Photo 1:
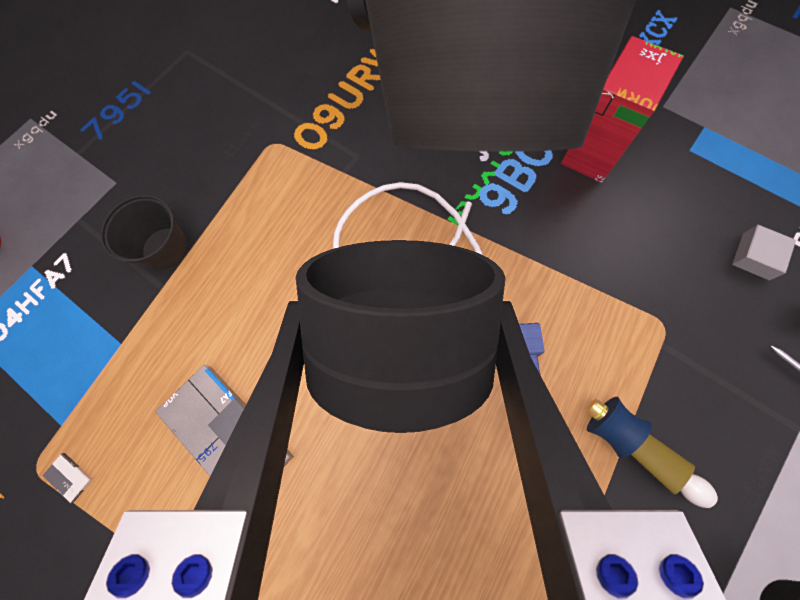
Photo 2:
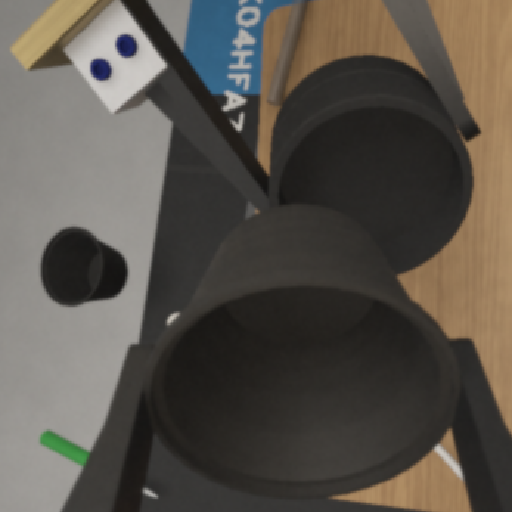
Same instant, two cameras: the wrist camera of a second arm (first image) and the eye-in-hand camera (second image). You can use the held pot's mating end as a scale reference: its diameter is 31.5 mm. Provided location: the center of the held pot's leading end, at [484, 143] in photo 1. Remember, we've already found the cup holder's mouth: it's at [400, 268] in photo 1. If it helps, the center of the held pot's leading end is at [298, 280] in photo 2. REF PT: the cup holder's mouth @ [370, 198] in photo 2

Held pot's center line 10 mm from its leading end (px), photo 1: [489, 78]
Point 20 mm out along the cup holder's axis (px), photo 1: [400, 170]
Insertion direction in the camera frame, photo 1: [0.00, 0.91, 0.41]
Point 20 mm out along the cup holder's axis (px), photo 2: [380, 250]
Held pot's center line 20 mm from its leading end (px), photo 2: [301, 353]
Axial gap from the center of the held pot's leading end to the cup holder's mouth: 2.5 cm
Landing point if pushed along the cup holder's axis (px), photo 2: [297, 211]
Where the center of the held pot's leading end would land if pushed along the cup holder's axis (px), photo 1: [473, 280]
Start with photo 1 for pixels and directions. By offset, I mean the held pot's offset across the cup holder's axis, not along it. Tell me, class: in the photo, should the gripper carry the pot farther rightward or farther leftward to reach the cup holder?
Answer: It should carry it farther leftward.
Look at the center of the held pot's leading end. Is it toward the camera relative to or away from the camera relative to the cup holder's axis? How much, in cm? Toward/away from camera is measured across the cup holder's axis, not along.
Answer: Toward, 0.5 cm
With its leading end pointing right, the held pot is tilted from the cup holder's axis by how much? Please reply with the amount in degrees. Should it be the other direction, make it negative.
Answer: 0
